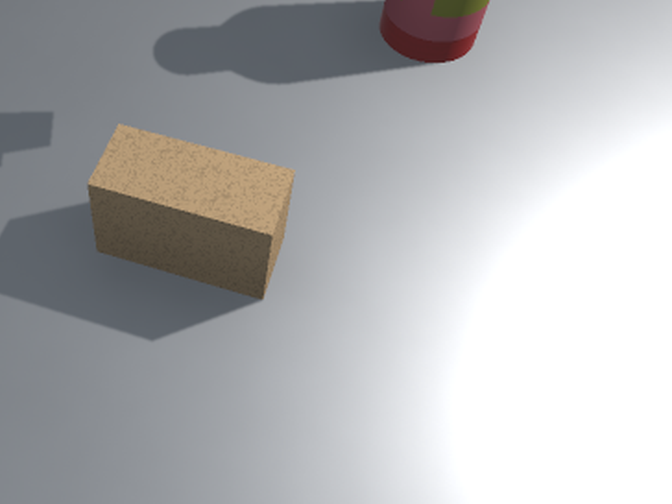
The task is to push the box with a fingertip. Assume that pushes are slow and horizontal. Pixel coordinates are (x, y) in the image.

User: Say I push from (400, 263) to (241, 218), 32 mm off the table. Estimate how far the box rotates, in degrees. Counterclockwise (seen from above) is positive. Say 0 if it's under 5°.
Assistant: 0
